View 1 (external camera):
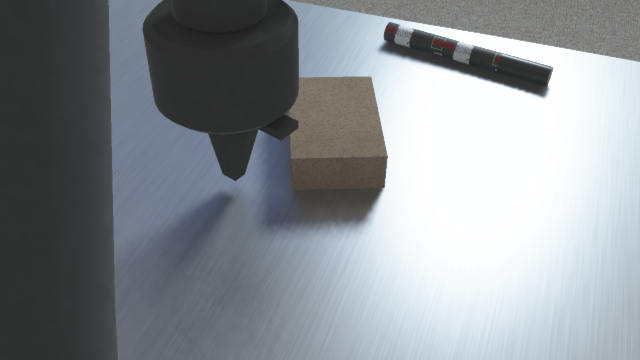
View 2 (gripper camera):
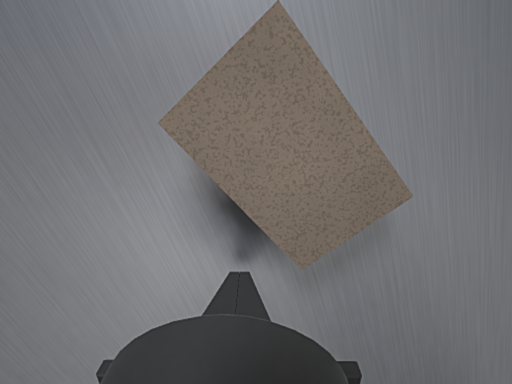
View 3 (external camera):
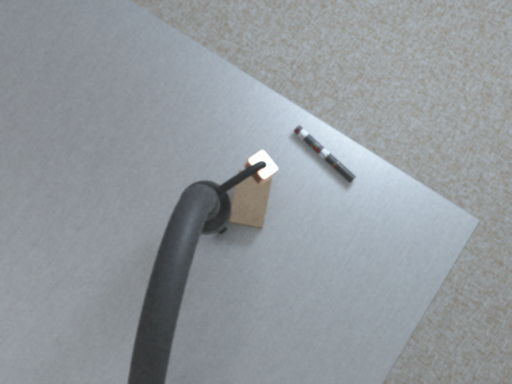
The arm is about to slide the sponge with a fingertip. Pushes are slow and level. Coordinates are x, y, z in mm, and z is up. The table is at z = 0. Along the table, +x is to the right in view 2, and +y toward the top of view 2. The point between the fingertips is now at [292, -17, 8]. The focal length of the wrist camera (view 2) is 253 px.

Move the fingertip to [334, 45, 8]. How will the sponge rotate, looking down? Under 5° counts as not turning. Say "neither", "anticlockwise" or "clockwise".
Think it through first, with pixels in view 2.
The push goes from [239, 276] to [320, 176].
In view 2, it goes mostly up.
The center of mass is at [288, 154].
The push's line passes right of the center of mass.
Pushing up, right of the center of mass, turns it counterclockwise.
Answer: anticlockwise
